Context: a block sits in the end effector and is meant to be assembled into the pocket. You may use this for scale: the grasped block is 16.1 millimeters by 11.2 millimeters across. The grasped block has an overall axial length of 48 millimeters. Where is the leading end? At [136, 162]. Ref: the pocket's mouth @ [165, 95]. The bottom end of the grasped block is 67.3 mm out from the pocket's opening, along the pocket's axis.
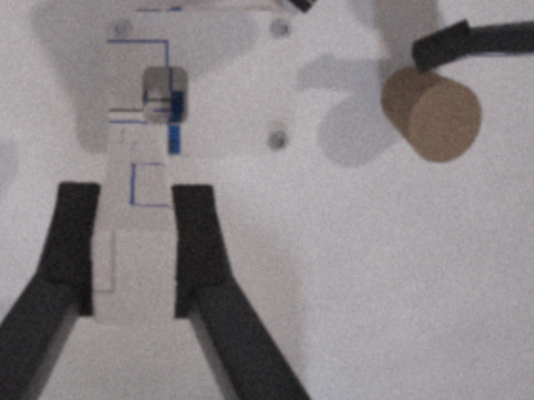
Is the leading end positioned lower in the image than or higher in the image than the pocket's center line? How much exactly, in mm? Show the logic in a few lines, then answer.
Leading end at [136, 162], pocket at [165, 95]
Gap along the axis ≈ 67.3 mm
Pushed straight in, it lands at [164, 91]
Its miss has a component of 4.6 px toward the top of the picture
Scale that way ≈ 2.86 px/mm
Offset = 4.6 / 2.86 = 1.6 mm
Final answer: Higher, 1.6 mm
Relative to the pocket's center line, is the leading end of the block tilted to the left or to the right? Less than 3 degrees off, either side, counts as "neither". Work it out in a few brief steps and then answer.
Leading end at [136, 162]
30 mm back along its center line: [135, 225]
If it were straight, that would be at [110, 226]
The difference has a component of 24.6 px to the right
At about 6.03 px/mm, that's 24.6 / 6.03 = 4.1 mm
Its rear end leans asin(4.1 / 30) = 8° that way, so its leading end points to the left
Final answer: Left
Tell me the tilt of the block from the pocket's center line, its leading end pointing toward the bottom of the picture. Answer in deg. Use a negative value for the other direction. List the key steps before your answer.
Leading end at [136, 162]
30 mm back along its center line: [135, 225]
If it were straight, that would be at [110, 226]
The difference has a component of 1.6 px toward the top of the picture
At about 5.28 px/mm, that's 1.6 / 5.28 = 0.3 mm
Its rear end leans asin(0.3 / 30) = 1° that way, so its leading end points toward the bottom of the picture
Final answer: 1
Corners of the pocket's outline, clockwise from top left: [141, 65], [188, 66], [188, 125], [142, 124]
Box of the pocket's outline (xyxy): [141, 65, 188, 125]
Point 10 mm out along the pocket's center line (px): [162, 103]
